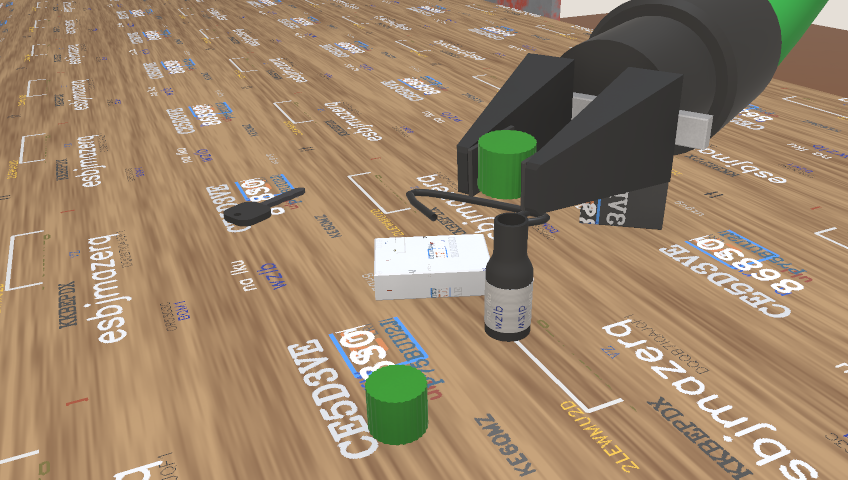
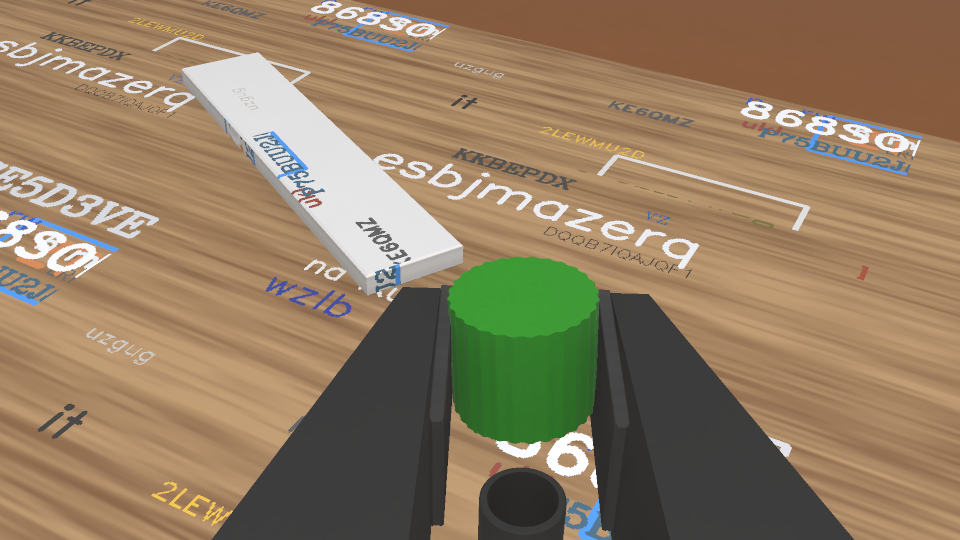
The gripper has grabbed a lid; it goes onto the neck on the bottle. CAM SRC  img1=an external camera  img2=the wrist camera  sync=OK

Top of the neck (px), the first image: (511, 219)
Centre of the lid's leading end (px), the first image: (505, 186)
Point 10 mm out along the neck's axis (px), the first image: (512, 193)
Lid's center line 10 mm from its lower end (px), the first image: (506, 159)
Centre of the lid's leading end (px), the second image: (524, 397)
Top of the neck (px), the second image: (522, 498)
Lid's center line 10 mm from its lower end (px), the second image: (523, 337)
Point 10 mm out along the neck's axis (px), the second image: (526, 448)
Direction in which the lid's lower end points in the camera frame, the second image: [0.03, 0.86, 0.51]
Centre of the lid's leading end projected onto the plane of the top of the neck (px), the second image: (519, 471)
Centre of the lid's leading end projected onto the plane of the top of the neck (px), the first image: (504, 224)
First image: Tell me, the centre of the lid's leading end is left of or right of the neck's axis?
Left
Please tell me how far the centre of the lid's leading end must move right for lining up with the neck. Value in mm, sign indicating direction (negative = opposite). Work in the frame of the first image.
2
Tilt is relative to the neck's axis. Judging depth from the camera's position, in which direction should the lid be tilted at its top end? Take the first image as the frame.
Away from the camera's position
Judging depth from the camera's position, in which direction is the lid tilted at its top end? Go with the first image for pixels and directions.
Toward the camera's position
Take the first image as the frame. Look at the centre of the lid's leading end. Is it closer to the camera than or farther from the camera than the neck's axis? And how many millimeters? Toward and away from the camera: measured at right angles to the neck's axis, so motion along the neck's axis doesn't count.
5 mm closer
